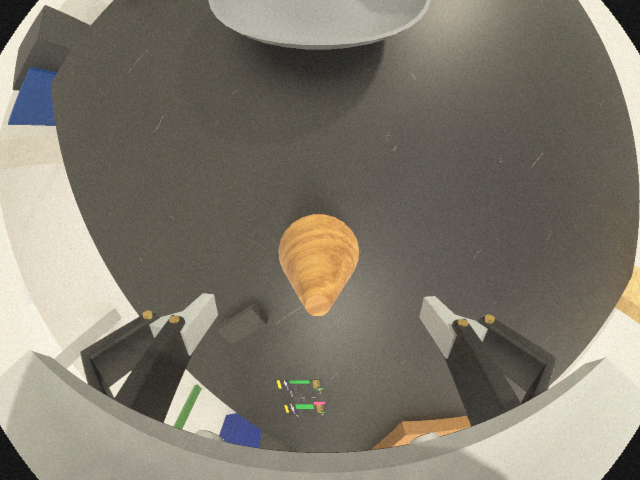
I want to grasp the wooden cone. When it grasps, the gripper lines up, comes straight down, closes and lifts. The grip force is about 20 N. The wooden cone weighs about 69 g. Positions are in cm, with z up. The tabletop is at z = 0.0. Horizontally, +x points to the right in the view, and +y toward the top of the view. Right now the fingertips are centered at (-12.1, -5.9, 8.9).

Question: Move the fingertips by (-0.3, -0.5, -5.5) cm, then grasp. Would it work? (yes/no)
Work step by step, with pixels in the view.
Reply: Open fingertips: (243, 271) and (386, 273)
Their height above the table: 3.3 cm
Way in: clear.
The fingers overlap it by 4.7 cm from their tips.
Width at the pads: 4.3 cm
Once gripped, the pads press on it about 20° from head-on.
Weight: about 69 g
Center of mass: (318, 265), 0.2 cm horizontally from the middle of where it's gripped
The pads can hold that.
Answer: yes

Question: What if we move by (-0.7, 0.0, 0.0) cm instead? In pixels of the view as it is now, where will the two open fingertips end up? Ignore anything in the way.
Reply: (203, 303) and (408, 308)

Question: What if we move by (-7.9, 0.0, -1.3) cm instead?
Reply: (127, 282) and (265, 297)

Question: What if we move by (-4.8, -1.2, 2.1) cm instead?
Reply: (132, 333) and (325, 362)

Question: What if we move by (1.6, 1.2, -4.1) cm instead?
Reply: (262, 255) and (421, 256)

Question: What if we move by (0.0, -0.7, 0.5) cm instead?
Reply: (214, 323) and (422, 325)

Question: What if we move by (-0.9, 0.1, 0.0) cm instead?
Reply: (200, 301) and (405, 307)

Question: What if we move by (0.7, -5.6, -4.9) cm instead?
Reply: (262, 334) and (392, 334)

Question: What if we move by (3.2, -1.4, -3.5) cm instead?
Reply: (289, 298) and (440, 295)
